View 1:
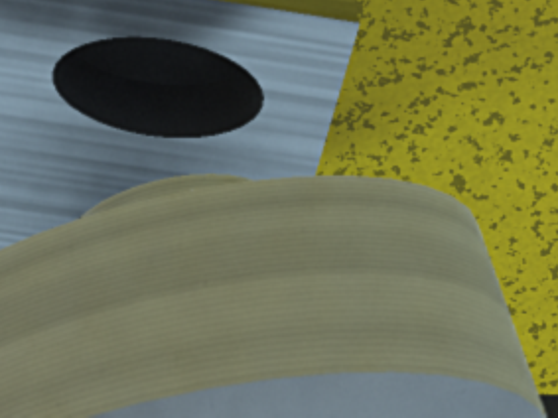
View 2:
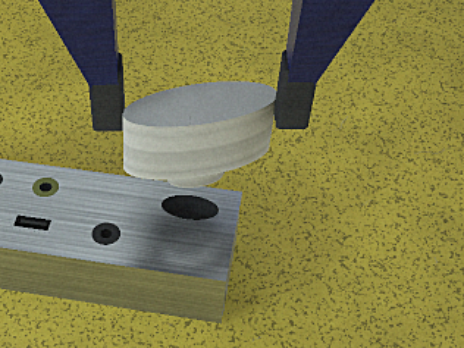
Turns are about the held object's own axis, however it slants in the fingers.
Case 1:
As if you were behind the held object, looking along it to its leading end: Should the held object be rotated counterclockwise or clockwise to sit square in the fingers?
clockwise

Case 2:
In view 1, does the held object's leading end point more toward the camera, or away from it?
away
